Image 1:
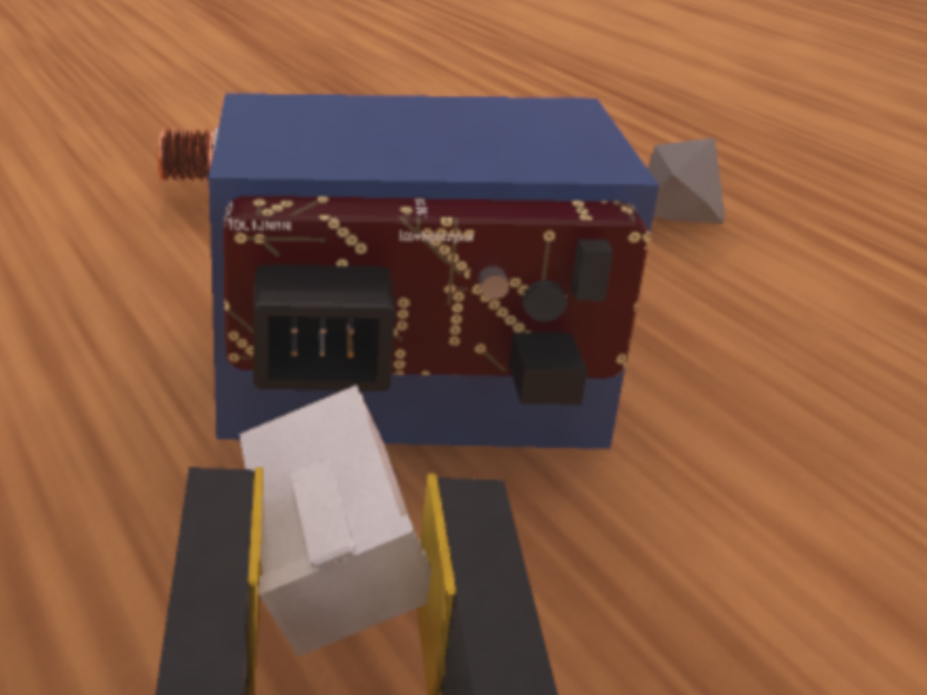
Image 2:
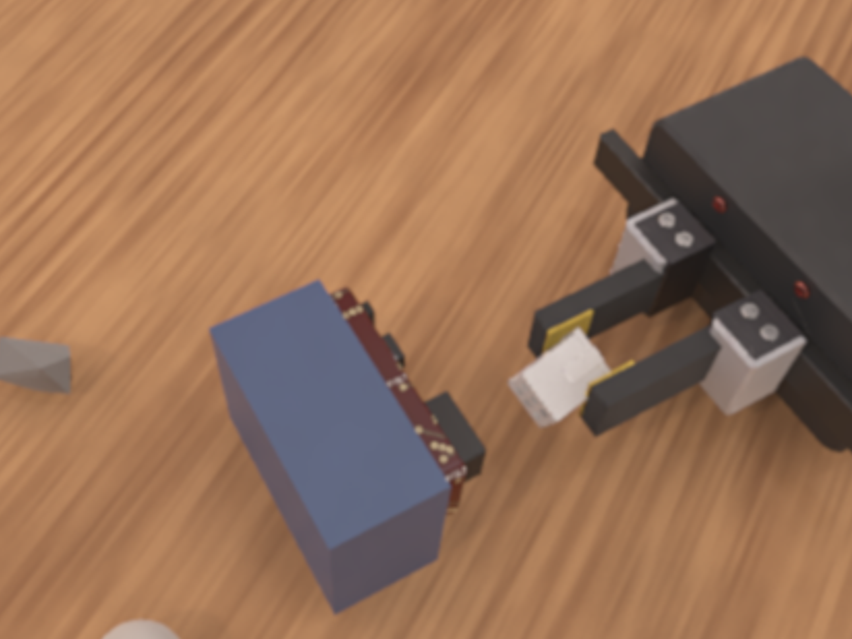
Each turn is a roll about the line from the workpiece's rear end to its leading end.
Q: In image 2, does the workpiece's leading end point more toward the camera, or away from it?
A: toward
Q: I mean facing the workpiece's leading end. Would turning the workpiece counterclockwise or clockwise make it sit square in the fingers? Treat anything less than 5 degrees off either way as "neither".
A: counterclockwise
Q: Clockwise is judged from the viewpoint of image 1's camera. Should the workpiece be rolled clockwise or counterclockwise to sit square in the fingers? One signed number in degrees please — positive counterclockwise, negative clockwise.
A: -23
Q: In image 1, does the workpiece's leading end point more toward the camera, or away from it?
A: away
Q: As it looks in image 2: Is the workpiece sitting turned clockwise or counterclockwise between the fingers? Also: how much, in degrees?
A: clockwise, 23 degrees
